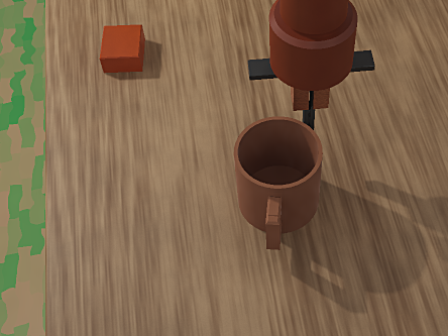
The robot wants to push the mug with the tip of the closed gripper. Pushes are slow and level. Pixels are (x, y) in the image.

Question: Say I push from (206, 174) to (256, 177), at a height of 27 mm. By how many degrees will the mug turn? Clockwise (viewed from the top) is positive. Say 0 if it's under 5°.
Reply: 6
